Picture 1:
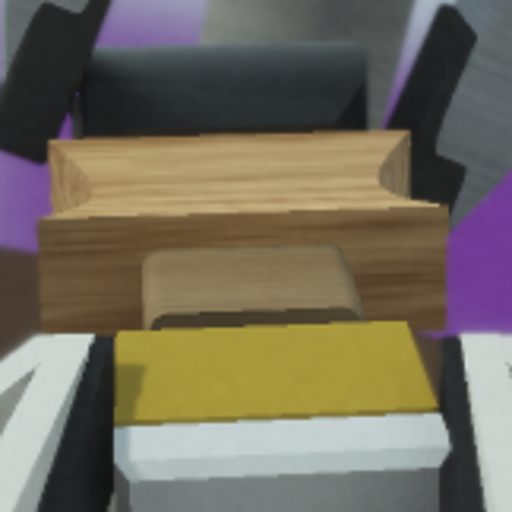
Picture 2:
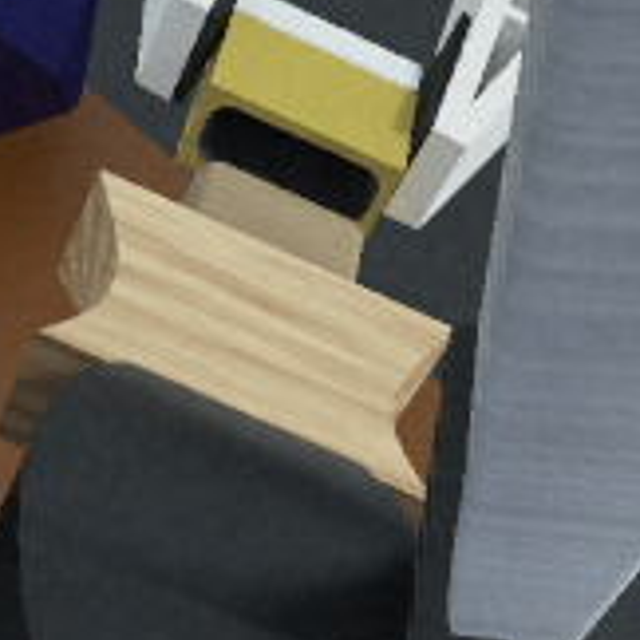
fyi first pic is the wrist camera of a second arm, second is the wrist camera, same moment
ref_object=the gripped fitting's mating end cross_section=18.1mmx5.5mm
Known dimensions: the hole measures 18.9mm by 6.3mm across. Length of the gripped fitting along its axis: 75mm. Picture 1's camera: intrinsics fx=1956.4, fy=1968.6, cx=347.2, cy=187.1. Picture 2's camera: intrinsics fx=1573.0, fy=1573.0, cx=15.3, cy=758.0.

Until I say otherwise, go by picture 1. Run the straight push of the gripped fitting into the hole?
Yes. It's lined up and straight, so push it straight in.
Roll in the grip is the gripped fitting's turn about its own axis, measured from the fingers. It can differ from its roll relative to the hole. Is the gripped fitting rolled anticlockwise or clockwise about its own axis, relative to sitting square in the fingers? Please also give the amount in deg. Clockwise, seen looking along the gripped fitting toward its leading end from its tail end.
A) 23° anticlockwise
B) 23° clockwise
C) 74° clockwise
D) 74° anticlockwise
B
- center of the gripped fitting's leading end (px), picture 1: [255, 340]
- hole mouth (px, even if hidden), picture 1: [263, 384]
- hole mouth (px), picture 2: [287, 166]
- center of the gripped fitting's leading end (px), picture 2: [275, 213]
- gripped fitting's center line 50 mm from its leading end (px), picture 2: [193, 539]
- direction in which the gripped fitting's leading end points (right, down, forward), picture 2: [0.24, -0.75, 0.62]
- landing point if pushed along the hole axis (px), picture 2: [287, 166]
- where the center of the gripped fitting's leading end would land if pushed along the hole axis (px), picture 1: [262, 384]
